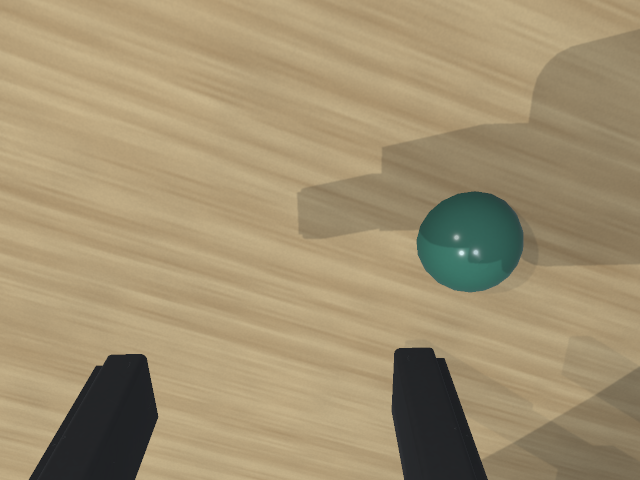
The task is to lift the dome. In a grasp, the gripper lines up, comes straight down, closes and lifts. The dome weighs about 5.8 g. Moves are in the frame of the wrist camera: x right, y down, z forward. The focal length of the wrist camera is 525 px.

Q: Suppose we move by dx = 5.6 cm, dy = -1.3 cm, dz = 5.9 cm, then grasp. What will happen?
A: It slips out of the fingers as they lift.

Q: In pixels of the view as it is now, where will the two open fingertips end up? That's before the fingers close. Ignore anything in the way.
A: [395, 290] and [547, 286]

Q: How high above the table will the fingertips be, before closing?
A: 1.3 cm
